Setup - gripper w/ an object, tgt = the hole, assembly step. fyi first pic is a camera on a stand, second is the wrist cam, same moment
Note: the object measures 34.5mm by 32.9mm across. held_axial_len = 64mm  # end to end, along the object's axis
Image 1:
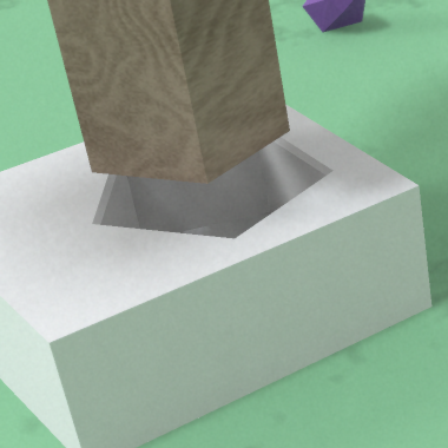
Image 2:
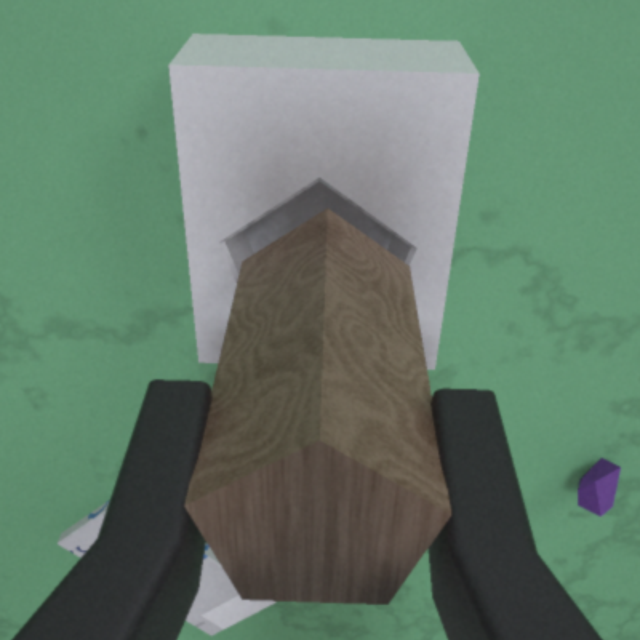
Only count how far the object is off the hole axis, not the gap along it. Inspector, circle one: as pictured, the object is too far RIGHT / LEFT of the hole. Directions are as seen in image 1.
Left

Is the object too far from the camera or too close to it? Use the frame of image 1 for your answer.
Too far from the camera, by 1 mm.

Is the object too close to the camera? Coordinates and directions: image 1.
No.

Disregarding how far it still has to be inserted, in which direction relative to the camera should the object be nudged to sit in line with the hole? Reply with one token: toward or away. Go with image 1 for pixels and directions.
toward
